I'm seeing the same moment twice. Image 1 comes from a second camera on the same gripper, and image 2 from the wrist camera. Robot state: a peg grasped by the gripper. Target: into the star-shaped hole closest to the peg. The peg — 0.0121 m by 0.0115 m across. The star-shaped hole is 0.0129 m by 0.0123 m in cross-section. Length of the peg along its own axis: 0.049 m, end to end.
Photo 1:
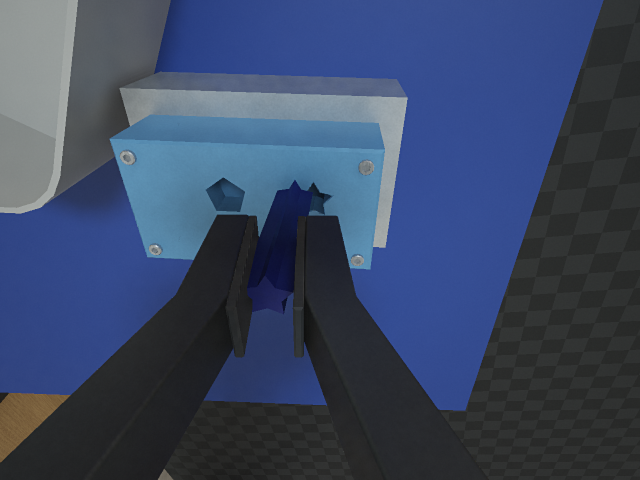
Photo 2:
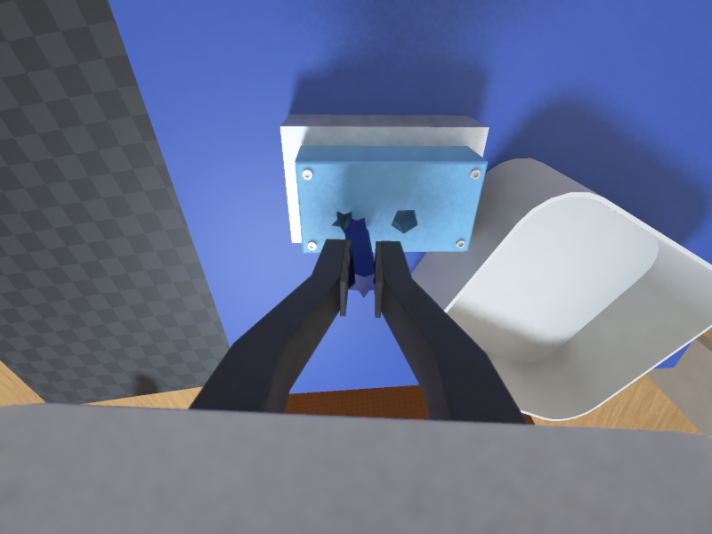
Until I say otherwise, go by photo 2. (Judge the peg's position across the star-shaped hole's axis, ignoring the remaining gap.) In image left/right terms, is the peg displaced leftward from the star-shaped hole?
No

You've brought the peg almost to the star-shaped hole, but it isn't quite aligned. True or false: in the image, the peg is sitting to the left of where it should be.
False

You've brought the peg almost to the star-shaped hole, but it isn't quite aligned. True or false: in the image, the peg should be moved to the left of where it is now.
True

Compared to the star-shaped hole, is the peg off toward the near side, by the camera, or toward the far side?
Toward the far side, 3 mm.

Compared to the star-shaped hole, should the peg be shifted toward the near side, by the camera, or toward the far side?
Toward the near side, 3 mm.
